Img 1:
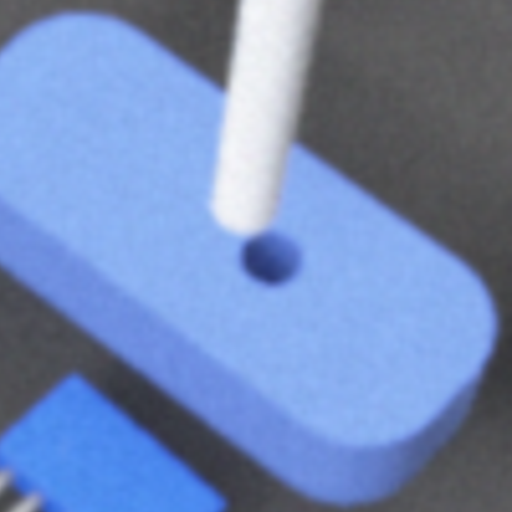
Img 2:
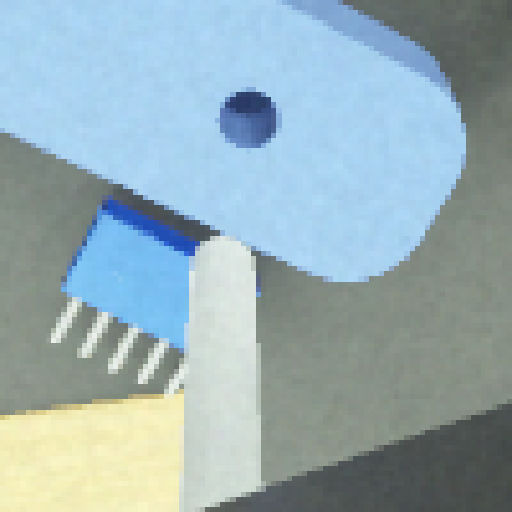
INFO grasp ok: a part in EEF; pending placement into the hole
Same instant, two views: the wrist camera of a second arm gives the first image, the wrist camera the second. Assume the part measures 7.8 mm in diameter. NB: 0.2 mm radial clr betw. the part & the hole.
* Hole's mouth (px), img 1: (271, 258)
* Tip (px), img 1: (246, 204)
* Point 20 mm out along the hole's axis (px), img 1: (288, 168)
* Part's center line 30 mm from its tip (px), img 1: (273, 45)
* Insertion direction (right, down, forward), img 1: [0.00, 0.41, 0.91]
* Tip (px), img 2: (222, 265)
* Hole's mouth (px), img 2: (249, 120)
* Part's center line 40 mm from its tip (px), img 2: (221, 443)
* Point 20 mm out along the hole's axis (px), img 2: (251, 178)
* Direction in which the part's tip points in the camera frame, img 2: [-0.02, -0.59, 0.81]
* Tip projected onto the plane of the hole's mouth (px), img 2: (223, 187)
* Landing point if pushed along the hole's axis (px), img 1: (227, 313)
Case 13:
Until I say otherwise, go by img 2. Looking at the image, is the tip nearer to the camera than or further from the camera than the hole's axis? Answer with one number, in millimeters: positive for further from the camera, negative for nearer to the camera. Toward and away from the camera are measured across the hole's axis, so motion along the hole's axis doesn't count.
9.3
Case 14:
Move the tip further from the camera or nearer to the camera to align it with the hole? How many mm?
Nearer, 9.3 mm
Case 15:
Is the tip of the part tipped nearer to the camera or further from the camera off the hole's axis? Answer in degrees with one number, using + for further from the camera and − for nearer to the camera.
0
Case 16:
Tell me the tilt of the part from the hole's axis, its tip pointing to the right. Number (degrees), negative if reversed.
0
